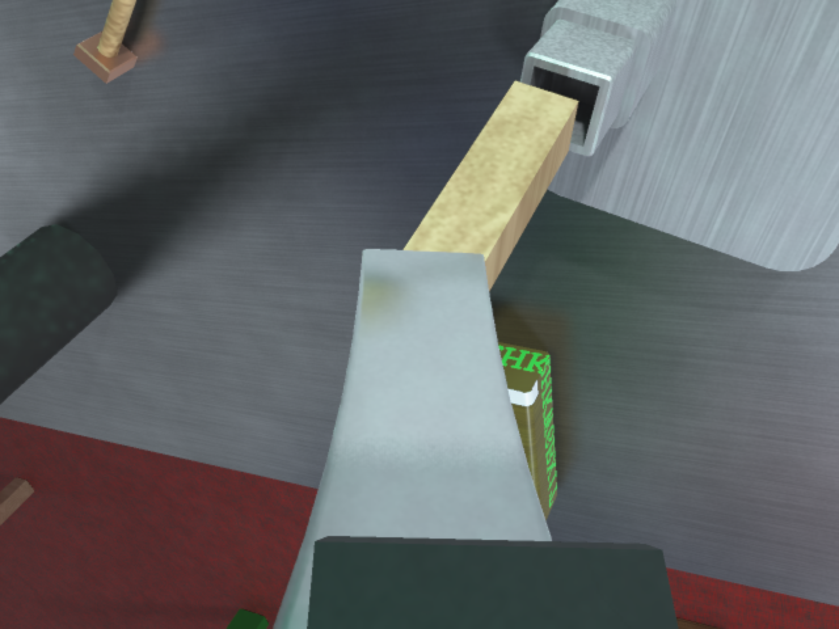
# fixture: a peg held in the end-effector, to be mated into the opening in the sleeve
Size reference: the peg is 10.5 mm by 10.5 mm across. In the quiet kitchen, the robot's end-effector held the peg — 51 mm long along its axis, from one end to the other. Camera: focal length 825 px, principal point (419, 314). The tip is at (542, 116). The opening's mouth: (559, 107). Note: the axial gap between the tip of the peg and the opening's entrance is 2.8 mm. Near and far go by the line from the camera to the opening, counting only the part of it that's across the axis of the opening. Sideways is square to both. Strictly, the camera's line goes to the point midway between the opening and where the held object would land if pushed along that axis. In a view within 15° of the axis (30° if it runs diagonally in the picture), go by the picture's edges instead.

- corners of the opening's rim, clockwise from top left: (533, 65), (599, 86), (583, 146), (521, 126)
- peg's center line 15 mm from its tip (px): (504, 178)
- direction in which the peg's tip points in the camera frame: [0.45, -0.74, 0.51]
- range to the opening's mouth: 13.8 cm
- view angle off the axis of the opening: 30.9°
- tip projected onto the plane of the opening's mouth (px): (548, 109)
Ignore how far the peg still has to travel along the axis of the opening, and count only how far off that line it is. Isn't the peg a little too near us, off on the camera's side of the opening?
No
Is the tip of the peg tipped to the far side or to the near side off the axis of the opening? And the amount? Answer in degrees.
11.7° to the near side
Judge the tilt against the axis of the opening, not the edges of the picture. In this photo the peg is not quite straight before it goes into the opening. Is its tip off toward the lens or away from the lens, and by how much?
Toward the lens, 11.7°
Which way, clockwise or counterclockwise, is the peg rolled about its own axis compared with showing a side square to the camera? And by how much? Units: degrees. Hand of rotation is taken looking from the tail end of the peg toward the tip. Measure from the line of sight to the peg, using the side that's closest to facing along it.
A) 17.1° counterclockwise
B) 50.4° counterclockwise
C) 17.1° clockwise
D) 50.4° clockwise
A
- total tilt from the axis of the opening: 12.4°
